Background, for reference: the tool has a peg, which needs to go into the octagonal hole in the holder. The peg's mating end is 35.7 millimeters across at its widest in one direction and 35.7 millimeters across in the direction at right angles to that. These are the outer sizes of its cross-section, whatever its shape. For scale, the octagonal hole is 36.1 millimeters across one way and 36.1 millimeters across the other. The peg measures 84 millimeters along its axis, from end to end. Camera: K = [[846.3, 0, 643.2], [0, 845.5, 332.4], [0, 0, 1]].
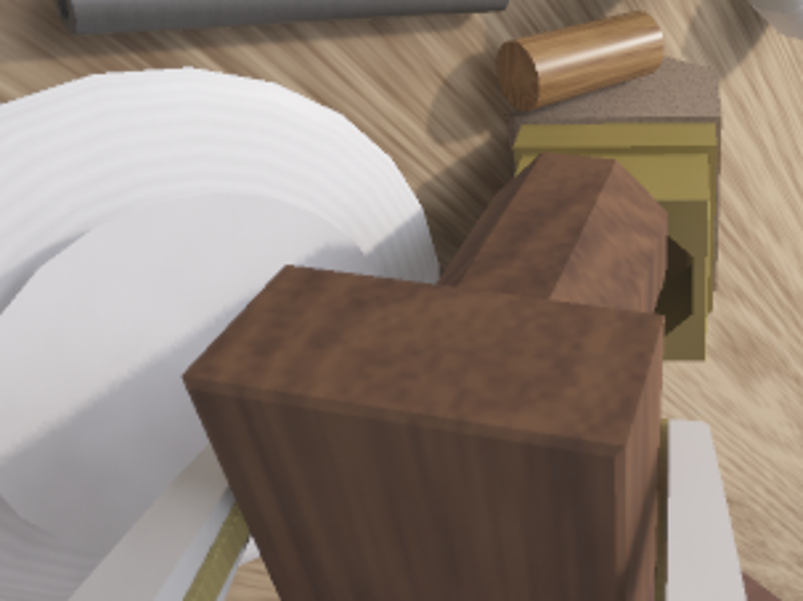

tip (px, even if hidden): [583, 230]
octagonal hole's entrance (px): [612, 286]
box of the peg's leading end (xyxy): [505, 155, 662, 297]
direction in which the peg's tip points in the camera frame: [0.20, -0.62, 0.76]
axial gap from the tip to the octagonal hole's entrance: 3.1 mm
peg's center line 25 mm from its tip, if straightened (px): [570, 296]
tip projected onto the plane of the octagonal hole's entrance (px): [585, 223]

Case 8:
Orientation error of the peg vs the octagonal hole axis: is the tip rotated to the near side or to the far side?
near side

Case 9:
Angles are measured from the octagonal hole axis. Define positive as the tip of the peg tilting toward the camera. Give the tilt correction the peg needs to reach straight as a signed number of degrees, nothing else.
-4

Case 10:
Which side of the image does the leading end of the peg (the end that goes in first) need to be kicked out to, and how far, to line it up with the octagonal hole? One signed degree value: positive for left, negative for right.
8°

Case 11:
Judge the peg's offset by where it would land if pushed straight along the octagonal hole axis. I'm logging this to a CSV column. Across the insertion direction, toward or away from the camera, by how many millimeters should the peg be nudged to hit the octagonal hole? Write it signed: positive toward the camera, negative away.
-14.7

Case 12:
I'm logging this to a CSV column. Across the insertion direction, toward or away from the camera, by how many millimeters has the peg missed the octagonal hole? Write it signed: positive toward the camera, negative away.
14.7
